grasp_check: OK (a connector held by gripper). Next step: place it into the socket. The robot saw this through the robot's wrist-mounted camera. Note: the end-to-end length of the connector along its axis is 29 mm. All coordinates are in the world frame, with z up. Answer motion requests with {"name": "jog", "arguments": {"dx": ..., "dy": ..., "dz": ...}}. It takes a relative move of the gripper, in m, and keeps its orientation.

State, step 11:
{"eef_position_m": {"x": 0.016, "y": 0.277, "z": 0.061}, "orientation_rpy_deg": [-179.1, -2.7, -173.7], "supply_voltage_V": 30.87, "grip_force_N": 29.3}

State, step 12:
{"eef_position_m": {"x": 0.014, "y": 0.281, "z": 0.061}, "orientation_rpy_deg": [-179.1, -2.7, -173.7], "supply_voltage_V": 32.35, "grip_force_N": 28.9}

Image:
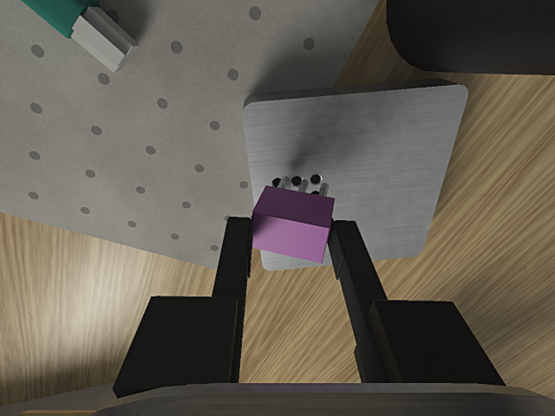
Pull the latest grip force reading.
28.9 N
